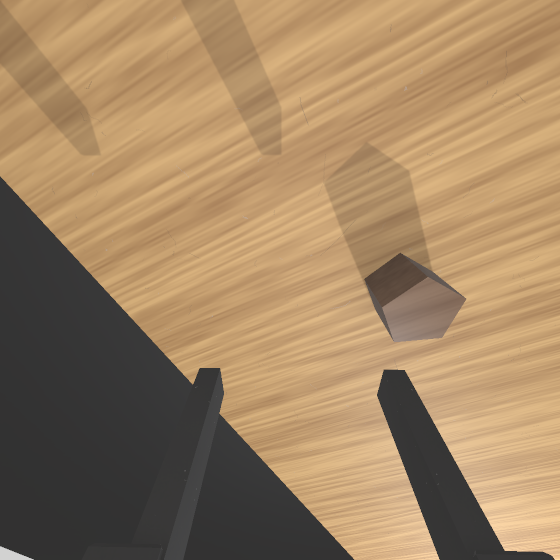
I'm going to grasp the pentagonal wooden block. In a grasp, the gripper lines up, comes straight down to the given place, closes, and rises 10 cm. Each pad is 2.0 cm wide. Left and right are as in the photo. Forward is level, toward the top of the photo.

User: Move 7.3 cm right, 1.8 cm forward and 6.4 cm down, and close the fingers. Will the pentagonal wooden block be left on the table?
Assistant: No.
